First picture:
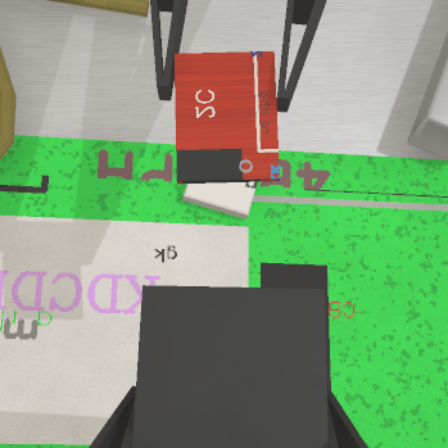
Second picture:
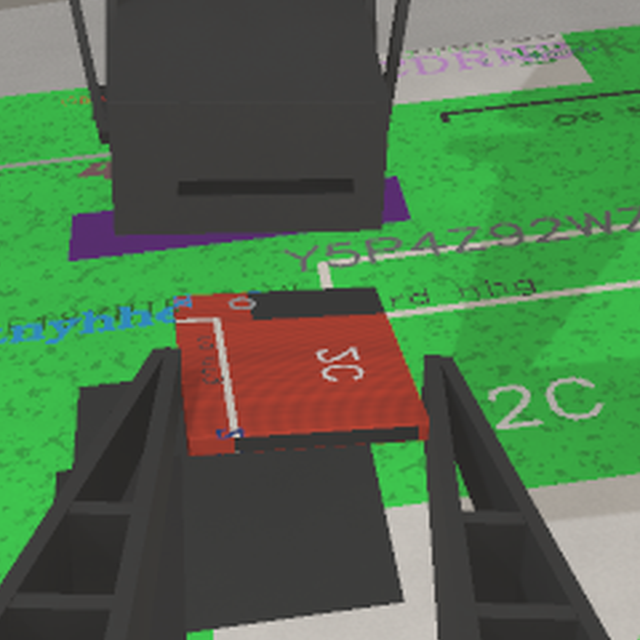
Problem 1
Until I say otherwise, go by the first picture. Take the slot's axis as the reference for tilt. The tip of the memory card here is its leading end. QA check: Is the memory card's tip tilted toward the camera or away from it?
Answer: The tip is tilted 9° away from the camera.

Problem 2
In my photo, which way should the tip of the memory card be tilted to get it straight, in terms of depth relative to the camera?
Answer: Toward the camera

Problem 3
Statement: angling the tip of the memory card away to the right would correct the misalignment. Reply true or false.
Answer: false

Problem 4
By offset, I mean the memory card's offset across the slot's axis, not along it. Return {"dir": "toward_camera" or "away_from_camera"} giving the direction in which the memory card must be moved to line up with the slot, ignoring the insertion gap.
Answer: {"dir": "away_from_camera"}
